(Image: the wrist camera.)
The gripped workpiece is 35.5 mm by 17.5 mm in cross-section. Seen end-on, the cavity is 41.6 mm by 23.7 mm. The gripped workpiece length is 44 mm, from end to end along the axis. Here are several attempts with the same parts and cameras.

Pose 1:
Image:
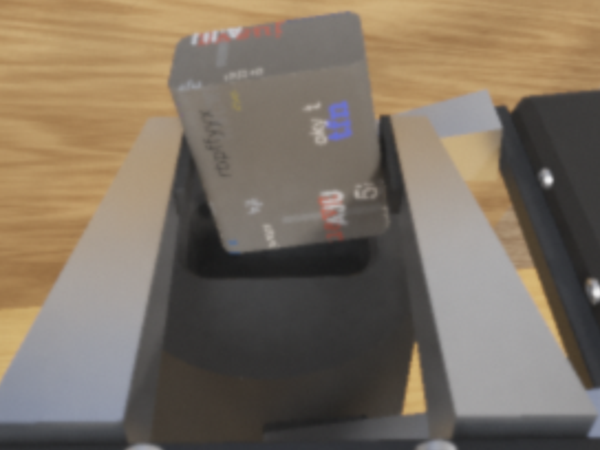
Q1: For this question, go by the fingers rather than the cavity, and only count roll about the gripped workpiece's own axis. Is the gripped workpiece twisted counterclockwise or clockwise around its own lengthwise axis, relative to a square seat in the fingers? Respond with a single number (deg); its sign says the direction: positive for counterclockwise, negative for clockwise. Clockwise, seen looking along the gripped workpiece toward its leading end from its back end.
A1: 0
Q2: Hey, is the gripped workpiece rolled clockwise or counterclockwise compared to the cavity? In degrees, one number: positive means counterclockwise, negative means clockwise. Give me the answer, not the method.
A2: -1
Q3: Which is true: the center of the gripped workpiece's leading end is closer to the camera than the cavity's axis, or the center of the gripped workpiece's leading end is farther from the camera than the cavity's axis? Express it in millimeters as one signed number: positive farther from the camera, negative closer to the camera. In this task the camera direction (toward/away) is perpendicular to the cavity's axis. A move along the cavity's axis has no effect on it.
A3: -4.0
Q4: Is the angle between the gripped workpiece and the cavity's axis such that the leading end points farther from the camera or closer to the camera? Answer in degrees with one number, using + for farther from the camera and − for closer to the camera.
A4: 0
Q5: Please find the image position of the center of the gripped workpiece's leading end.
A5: [305, 213]
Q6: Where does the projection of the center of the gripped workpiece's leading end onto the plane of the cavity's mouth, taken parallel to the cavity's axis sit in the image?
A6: [304, 244]
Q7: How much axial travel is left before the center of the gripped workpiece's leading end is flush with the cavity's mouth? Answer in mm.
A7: 10.2 mm

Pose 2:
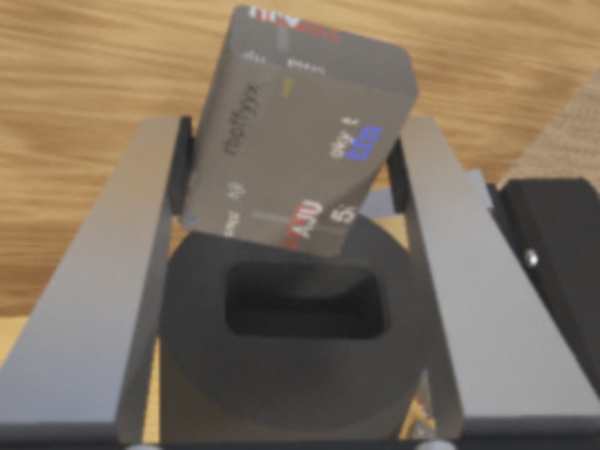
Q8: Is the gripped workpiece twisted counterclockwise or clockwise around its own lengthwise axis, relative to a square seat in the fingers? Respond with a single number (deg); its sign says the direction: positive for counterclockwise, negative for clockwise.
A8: 0
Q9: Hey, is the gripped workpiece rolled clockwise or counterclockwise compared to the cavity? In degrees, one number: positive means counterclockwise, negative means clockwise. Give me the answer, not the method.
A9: -2
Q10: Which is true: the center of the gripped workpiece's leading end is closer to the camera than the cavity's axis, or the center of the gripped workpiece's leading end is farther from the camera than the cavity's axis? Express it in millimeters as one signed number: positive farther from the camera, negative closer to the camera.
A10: -12.4
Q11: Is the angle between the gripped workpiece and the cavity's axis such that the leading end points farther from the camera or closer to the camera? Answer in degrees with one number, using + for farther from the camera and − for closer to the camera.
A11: -2
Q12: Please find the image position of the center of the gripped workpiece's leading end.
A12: [259, 212]
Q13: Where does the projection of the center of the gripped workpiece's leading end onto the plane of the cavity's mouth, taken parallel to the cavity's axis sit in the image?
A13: [246, 327]
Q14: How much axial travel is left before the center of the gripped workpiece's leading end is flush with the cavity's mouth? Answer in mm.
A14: 41.7 mm

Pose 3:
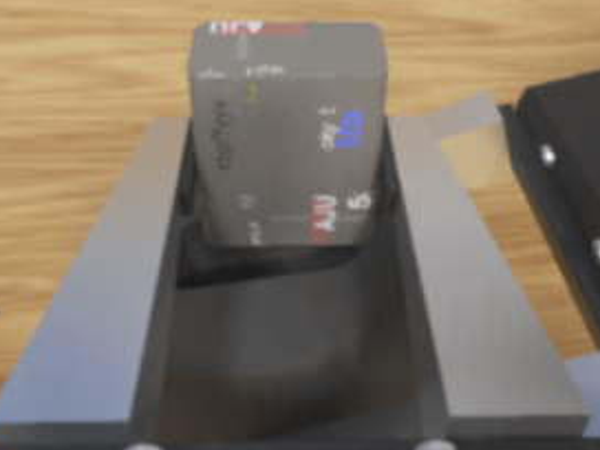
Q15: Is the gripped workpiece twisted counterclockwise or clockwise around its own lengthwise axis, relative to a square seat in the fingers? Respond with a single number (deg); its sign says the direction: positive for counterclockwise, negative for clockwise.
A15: 0
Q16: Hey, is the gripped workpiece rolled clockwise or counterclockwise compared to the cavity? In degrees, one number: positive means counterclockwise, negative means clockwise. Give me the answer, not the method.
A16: 0
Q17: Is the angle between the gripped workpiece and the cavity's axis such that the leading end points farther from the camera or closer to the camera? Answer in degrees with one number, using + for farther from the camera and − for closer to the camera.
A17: +12
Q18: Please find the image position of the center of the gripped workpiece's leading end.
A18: [288, 214]
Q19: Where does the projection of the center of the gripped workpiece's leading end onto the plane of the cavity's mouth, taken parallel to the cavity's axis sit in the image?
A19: [292, 231]
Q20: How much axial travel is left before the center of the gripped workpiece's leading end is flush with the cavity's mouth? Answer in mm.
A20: 4.7 mm

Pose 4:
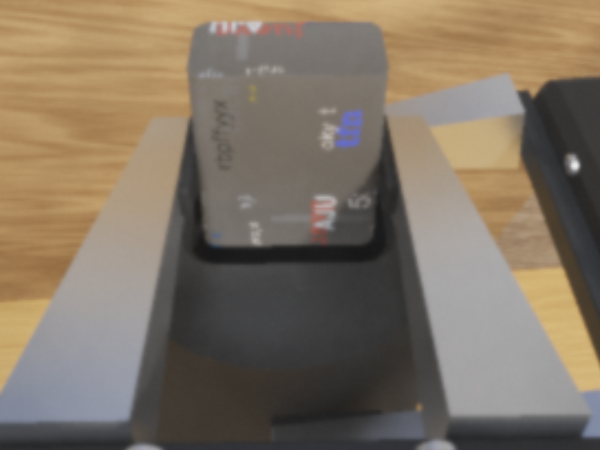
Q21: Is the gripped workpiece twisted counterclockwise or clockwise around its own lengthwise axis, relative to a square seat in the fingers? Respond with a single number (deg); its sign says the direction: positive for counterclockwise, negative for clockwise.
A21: 0
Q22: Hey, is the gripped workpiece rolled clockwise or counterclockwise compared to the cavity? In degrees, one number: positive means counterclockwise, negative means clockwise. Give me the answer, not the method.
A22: 0
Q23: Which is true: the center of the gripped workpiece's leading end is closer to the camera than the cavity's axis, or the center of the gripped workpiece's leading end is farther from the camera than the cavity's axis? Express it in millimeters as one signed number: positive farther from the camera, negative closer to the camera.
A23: 0.0
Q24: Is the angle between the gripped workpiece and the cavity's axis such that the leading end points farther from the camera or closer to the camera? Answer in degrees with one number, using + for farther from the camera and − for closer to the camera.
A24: 0
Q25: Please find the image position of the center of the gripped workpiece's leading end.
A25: [288, 214]
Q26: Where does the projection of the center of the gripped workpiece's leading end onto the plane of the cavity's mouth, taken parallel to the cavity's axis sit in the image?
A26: [288, 214]
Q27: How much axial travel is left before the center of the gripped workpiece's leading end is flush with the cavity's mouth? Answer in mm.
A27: 0.1 mm

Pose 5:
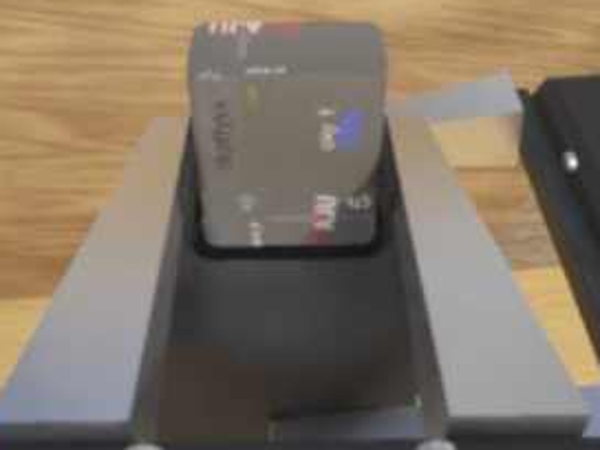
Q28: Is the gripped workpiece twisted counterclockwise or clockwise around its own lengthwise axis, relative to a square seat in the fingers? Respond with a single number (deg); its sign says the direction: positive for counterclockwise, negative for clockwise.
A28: 0
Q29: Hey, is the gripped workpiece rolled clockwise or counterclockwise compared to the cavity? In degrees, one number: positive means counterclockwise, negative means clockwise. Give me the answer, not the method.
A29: 0
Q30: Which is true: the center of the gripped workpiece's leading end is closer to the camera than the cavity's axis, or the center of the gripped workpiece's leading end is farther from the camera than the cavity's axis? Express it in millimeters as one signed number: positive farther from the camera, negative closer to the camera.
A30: -1.0
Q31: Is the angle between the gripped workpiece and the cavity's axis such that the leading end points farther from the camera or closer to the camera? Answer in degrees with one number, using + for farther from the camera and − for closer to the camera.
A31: 0
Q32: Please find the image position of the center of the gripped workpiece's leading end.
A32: [289, 213]
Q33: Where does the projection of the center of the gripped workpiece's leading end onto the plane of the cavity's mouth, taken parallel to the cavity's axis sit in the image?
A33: [289, 214]
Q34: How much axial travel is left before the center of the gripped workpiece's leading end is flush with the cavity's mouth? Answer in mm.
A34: 0.3 mm

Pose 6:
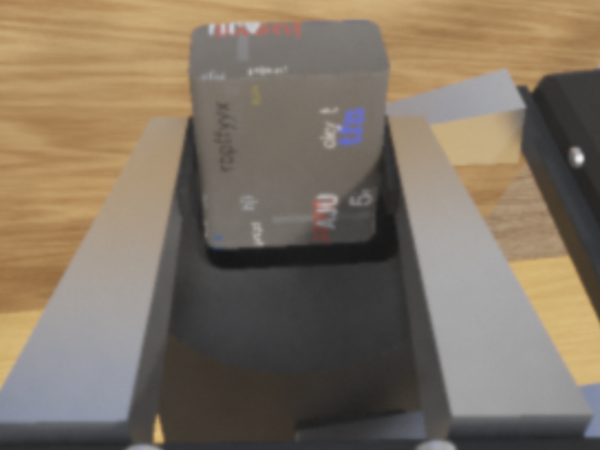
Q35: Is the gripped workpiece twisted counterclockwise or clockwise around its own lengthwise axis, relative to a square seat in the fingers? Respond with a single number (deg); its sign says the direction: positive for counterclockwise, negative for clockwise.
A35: +3
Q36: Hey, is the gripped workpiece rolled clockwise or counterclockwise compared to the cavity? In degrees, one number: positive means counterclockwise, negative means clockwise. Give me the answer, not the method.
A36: 0
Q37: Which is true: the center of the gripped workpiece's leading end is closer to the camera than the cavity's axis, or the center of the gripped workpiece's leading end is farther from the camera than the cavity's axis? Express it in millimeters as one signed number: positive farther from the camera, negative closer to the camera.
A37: +0.7
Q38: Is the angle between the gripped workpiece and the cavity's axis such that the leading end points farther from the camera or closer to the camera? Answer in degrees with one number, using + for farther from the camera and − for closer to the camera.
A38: 0
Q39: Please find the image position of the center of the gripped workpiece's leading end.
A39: [288, 214]
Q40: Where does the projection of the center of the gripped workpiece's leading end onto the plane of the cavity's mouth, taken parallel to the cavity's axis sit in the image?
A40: [288, 214]
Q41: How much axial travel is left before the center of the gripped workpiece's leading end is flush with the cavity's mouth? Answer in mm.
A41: 0.2 mm

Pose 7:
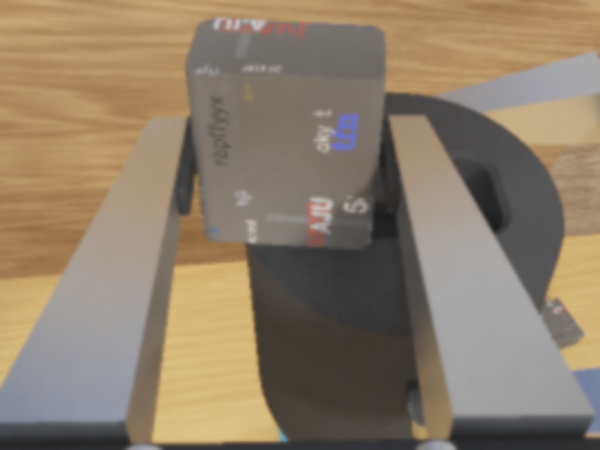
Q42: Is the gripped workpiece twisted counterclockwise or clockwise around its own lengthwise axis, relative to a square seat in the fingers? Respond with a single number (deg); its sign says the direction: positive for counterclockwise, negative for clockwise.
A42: -5
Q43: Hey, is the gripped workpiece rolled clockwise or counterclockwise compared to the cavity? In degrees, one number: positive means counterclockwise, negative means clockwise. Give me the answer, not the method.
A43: -5
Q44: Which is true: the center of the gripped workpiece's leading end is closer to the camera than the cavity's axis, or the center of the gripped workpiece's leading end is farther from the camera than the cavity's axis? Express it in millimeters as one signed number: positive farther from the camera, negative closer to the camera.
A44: -11.1
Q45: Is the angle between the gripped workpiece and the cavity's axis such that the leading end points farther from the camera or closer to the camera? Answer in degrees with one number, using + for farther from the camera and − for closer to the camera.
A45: -2
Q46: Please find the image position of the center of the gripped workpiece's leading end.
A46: [288, 214]
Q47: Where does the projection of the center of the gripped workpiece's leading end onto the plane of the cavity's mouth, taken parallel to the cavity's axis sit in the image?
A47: [289, 223]
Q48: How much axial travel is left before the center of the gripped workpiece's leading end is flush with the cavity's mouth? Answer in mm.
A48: 3.3 mm

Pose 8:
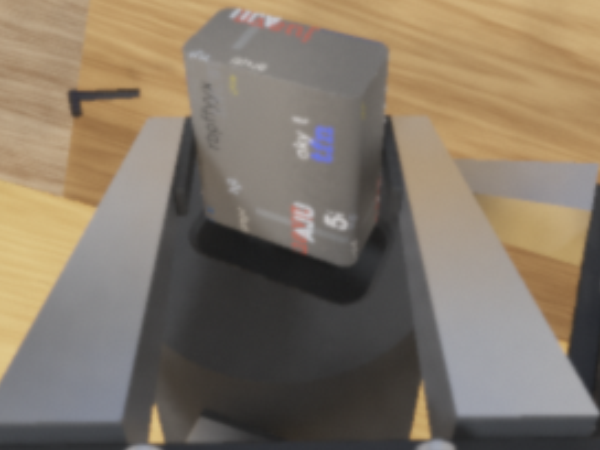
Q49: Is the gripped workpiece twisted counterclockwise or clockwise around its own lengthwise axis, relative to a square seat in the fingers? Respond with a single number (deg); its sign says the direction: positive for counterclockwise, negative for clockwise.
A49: -26
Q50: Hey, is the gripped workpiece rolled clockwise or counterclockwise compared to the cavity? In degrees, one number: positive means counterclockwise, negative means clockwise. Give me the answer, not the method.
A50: -1
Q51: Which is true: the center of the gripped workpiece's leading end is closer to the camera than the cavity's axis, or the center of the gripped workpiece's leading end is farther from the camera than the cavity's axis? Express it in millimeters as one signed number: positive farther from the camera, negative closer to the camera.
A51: -2.1
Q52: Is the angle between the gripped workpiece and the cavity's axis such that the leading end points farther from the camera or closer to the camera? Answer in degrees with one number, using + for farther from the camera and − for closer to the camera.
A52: 0
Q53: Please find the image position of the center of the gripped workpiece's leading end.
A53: [291, 213]
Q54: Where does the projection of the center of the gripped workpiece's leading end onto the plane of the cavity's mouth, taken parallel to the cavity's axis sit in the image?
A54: [291, 241]
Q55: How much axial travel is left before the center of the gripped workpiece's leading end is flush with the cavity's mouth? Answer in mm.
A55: 9.5 mm
